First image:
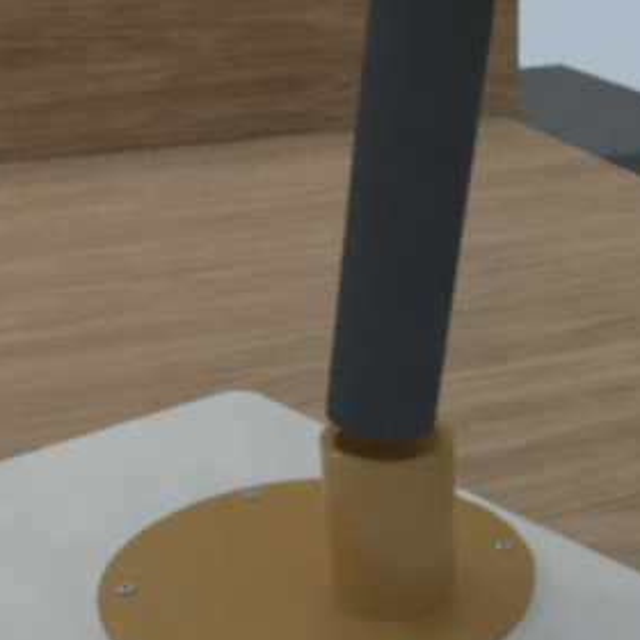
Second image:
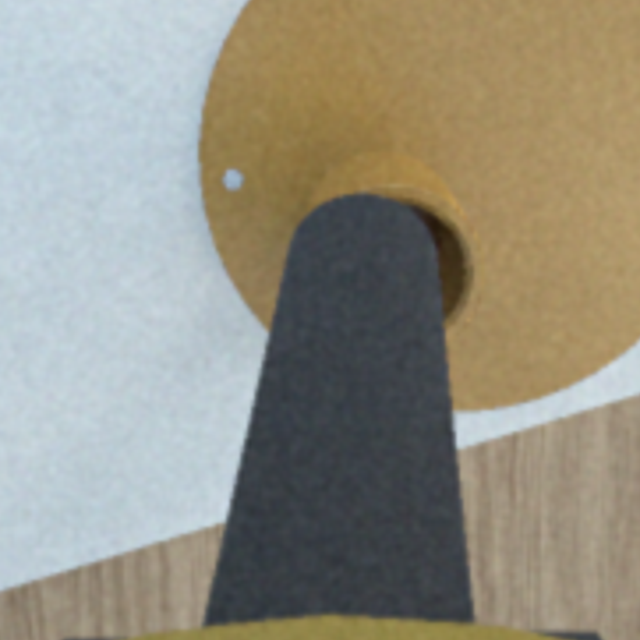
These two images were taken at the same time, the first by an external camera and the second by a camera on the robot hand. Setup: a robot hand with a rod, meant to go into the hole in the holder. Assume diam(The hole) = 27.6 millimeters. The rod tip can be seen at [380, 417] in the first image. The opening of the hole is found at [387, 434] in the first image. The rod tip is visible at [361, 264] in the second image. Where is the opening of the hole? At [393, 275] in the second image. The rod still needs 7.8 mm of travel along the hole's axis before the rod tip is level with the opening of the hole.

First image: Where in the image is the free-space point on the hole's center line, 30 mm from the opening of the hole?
[382, 321]
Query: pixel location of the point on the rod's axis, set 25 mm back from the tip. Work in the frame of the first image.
[392, 321]
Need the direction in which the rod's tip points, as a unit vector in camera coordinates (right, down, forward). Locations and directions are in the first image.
[-0.16, 0.88, 0.45]
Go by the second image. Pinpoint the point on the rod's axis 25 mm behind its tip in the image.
[358, 322]
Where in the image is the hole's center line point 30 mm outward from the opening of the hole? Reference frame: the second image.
[405, 320]
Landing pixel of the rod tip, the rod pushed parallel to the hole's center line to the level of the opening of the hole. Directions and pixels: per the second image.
[360, 255]
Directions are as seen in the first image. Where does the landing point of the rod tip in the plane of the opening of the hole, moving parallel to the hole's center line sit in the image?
[381, 446]
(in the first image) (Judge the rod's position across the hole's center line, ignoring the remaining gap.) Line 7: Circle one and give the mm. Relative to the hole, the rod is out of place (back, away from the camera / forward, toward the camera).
Forward, toward the camera, 7 mm
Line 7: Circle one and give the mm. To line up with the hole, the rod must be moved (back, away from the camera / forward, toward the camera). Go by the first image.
Back, away from the camera, 7 mm
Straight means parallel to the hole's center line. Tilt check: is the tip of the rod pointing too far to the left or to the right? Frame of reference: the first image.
left
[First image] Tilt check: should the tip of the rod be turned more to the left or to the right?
right
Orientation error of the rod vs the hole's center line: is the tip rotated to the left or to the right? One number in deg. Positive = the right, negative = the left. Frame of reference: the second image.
3
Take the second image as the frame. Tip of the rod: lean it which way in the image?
Left
